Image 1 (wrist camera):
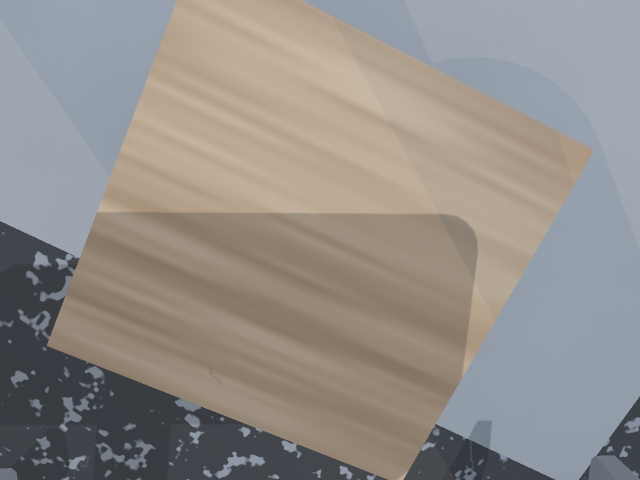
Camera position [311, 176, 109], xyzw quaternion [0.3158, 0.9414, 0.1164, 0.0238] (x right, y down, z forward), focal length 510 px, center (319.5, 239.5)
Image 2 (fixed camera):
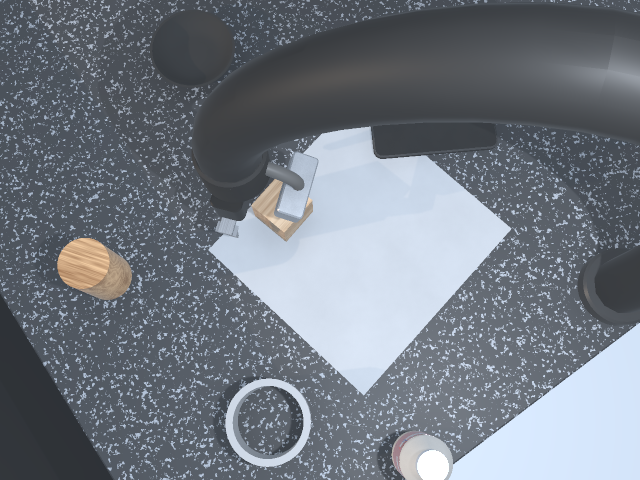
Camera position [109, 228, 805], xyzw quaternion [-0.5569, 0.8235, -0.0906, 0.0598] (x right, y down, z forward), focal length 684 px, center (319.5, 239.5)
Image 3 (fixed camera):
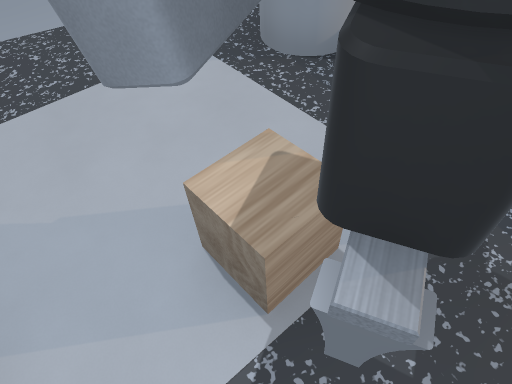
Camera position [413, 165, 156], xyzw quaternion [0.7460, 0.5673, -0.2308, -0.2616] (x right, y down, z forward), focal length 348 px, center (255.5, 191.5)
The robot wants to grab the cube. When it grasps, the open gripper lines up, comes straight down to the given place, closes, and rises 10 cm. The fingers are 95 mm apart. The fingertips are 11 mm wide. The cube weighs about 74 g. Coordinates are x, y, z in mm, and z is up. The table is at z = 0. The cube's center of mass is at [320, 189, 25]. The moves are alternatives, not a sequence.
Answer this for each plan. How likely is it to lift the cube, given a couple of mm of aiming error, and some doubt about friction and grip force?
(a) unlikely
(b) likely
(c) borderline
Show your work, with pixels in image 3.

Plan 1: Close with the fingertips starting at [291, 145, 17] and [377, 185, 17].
Open fingertips: [172, 203] and [300, 350]
Their height above the table: 17 mm
Way in: clear.
The fingers overlap it by 33 mm from their tips.
Width at the pads: 49 mm
Once gripped, the pads press on it head-on.
Weight: about 74 g
Center of mass: [268, 218], 25 mm horizontally from the middle of where it's gripped
The pads can hold that.
Answer: b

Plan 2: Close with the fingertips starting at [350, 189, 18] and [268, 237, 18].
Open fingertips: [287, 283] and [323, 139]
Their height above the table: 18 mm
Way in: a finger hits the cube at [275, 246].
Answer: a

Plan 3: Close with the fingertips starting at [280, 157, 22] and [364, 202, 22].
Open fingertips: [189, 177] and [330, 301]
Their height above the table: 22 mm
Way in: clear.
The fingers overlap it by 28 mm from their tips.
Width at the pads: 49 mm
Once gripped, the pads press on it head-on.
Weight: about 74 g
Center of mass: [268, 218], 9 mm horizontally from the middle of where it's gripped
The pads can hold that.
Answer: b

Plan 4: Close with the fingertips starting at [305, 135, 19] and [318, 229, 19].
Open fingertips: [153, 228] and [345, 205]
Their height above the table: 19 mm
Way in: clear.
The fingers overlap it by 31 mm from their tips.
Width at the pads: 63 mm
Once gripped, the pads press on it about 15° from head-on.
Weight: about 74 g
Center of mass: [268, 218], 9 mm horizontally from the middle of where it's gripped
The pads can hold that.
Answer: b

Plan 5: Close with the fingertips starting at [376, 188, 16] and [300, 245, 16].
Open fingertips: [308, 347] and [359, 176]
Their height above the table: 16 mm
Way in: clear.
The fingers overlap it by 34 mm from their tips.
They meet a corner or a slope.
That's too steep for friction to hold.
Answer: a

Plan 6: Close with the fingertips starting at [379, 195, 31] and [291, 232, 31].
Open fingertips: [331, 336] and [334, 149]
Their height above the table: 31 mm
Way in: clear.
The fingers overlap it by 19 mm from their tips.
They meet a corner or a slope.
That's too steep for friction to hold.
Answer: a
